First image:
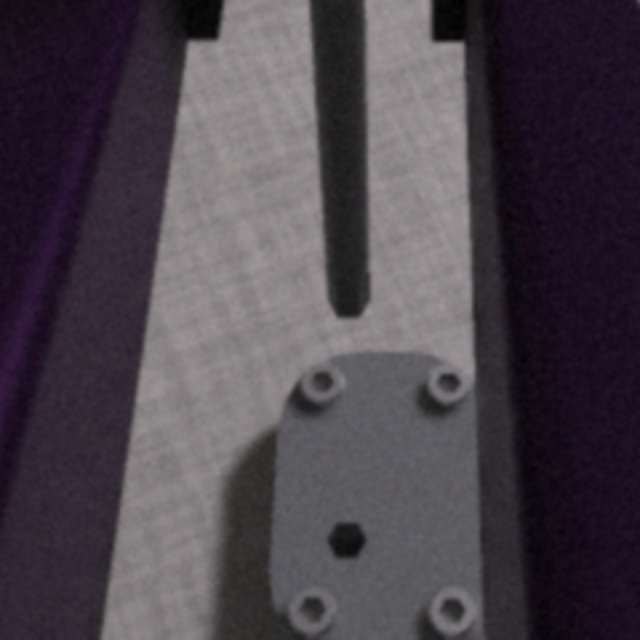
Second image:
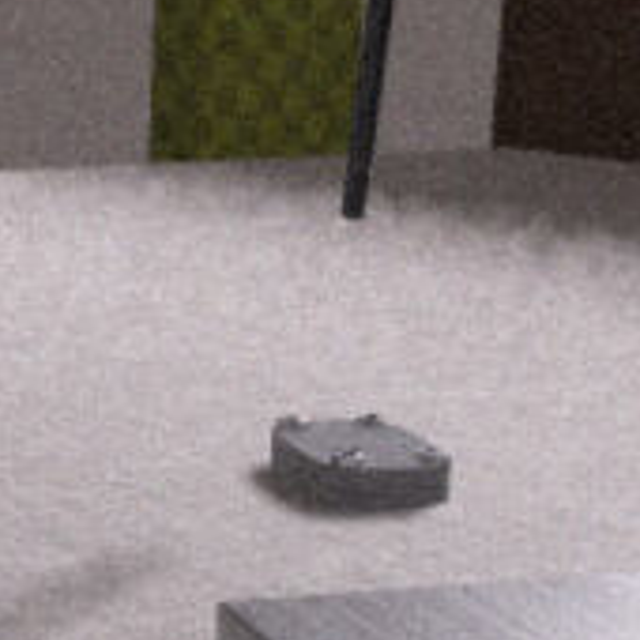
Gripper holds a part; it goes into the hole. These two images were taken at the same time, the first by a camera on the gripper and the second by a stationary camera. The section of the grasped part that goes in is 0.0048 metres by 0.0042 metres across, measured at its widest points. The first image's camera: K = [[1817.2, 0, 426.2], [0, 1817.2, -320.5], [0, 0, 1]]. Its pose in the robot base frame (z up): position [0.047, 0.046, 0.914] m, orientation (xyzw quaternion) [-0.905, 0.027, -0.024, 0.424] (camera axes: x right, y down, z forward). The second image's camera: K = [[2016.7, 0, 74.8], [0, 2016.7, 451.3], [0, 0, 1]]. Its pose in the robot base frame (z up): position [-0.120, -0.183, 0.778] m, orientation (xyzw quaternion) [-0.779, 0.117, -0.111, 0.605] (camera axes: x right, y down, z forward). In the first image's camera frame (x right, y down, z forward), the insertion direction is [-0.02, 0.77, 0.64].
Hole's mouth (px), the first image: (346, 540)
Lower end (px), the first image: (349, 301)
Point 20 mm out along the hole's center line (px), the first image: (345, 460)
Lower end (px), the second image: (352, 217)
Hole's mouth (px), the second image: (348, 450)
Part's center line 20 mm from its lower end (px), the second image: (366, 113)
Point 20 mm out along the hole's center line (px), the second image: (355, 346)
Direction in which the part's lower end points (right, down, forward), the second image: [-0.07, 0.91, 0.40]
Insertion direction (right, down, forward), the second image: [-0.03, 0.97, 0.24]
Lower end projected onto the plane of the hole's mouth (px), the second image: (337, 442)
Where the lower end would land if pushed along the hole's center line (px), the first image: (351, 489)

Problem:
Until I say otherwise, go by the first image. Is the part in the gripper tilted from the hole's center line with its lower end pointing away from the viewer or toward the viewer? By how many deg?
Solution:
10 degrees away

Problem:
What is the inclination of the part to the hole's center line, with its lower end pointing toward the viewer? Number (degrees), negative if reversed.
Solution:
-10

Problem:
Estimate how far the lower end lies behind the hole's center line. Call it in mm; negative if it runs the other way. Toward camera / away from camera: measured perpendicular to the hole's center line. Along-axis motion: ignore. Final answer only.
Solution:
6

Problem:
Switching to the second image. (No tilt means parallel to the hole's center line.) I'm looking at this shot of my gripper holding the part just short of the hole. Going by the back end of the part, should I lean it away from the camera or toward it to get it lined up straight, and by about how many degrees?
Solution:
Away from the camera, 9°

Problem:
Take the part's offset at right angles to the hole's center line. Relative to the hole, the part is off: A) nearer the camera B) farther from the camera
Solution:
B

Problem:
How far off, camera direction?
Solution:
6 mm too far from the camera.
